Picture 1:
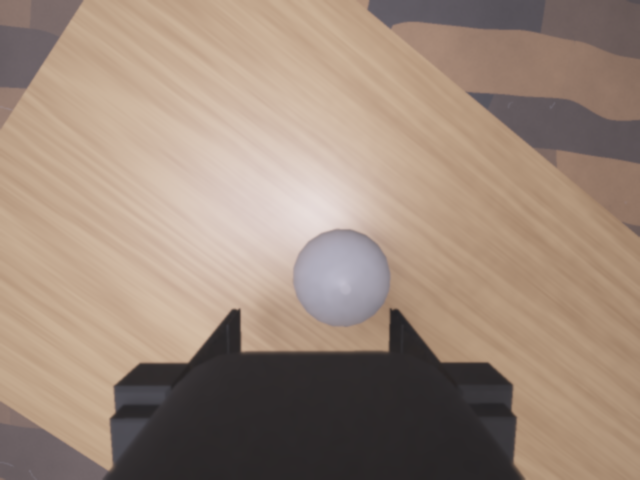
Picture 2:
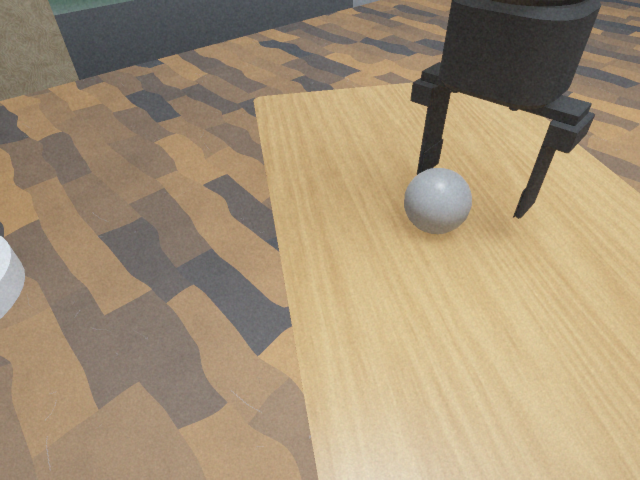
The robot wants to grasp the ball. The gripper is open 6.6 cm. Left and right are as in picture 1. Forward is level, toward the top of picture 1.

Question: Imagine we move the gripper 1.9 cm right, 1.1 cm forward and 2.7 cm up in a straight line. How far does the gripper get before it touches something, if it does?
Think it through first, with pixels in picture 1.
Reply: Path of the gripper's tip: [315, 333] to [366, 333]
Height above the table: 2.3 cm to 5.1 cm
Nothing is in the way.
Answer: All the way
